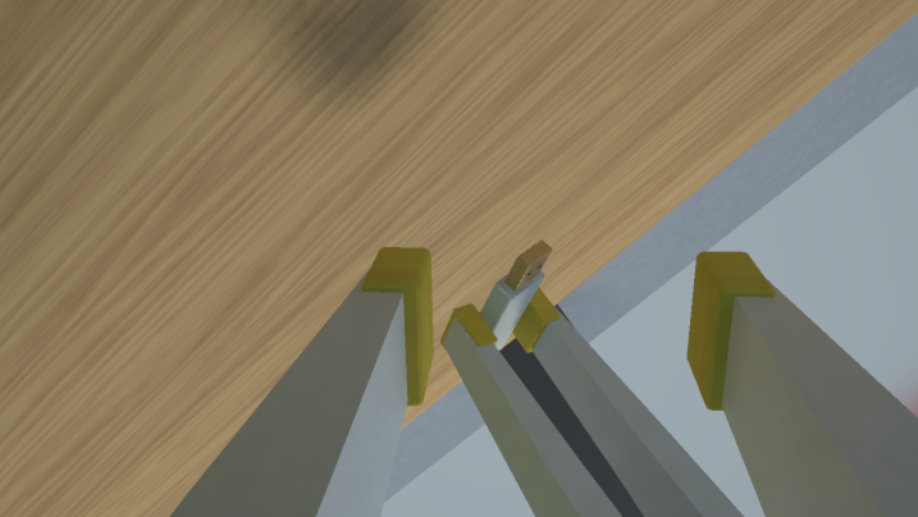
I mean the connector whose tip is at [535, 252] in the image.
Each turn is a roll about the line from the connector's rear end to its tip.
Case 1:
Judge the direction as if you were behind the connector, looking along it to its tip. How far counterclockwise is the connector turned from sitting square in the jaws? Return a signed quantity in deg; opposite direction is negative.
-15
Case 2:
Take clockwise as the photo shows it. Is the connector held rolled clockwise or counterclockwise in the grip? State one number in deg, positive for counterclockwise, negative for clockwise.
15
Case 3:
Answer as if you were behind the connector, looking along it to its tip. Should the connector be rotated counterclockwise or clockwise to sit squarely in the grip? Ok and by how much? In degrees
15° counterclockwise
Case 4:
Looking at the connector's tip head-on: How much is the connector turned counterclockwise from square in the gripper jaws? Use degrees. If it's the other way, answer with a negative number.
15
